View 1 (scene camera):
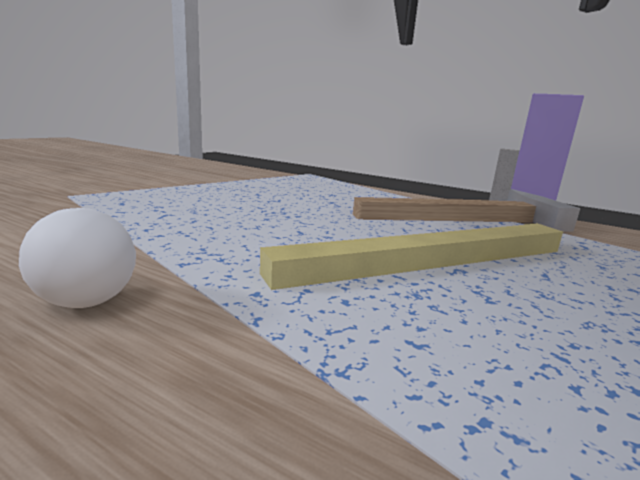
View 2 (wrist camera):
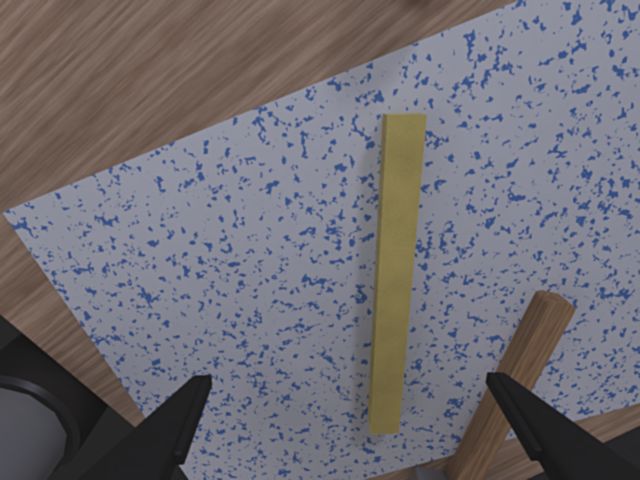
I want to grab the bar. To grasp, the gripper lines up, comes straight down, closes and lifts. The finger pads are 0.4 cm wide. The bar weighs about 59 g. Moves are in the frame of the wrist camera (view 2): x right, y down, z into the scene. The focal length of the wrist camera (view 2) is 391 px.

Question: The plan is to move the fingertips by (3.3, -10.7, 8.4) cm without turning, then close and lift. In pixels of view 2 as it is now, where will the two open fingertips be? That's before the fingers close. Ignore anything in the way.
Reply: (317, 126) and (481, 125)

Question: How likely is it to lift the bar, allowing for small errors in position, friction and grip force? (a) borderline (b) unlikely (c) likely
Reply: c

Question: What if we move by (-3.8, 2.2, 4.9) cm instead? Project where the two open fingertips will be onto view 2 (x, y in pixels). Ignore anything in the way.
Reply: (158, 389) and (355, 387)

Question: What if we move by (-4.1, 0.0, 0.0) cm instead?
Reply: (86, 379) and (359, 376)

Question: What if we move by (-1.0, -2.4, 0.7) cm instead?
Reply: (188, 302) and (447, 300)
